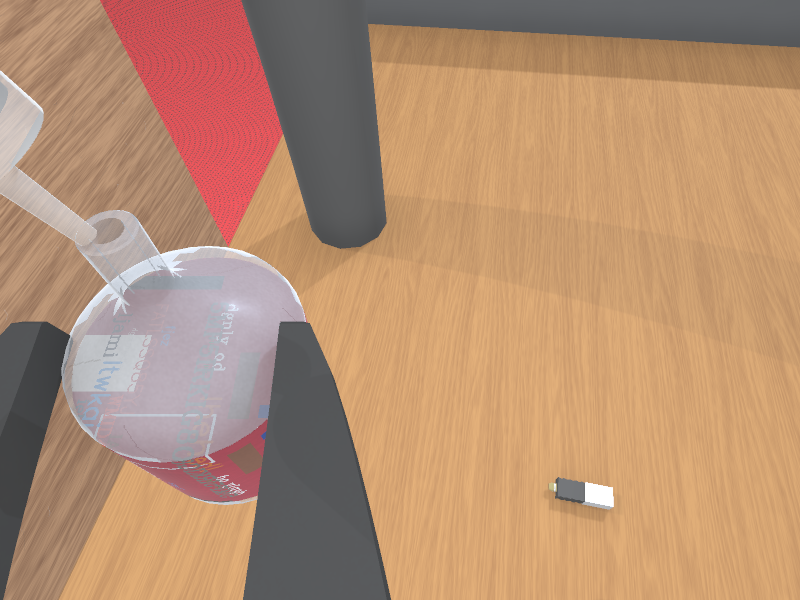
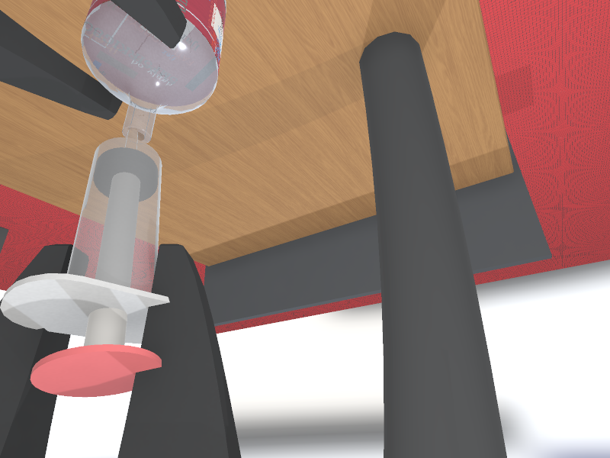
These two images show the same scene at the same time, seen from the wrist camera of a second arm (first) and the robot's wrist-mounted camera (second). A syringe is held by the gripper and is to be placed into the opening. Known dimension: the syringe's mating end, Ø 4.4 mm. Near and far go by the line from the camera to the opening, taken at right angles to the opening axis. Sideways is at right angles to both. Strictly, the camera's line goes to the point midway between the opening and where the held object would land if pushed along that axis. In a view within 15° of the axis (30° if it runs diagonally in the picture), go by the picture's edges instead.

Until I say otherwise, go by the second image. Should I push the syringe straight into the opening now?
No. Swing the syringe's rear end 3° left and 18° farther from the camera, pivoting on its tip. Shift the syringe 1.4 mm right and 2.5 mm farther from the camera. Then guide it straight in.
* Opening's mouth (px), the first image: (106, 230)
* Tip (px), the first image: (88, 237)
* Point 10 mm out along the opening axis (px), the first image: (73, 186)
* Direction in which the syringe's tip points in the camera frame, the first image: [0.31, 0.49, 0.81]
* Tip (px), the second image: (133, 132)
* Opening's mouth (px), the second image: (136, 135)
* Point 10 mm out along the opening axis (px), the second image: (131, 156)
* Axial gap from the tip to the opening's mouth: 0.7 mm
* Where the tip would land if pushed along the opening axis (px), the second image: (133, 131)
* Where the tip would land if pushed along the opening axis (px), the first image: (90, 240)

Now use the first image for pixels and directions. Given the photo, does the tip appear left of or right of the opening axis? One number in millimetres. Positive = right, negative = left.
-2.9

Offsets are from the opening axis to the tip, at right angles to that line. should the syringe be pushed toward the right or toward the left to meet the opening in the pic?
toward the right
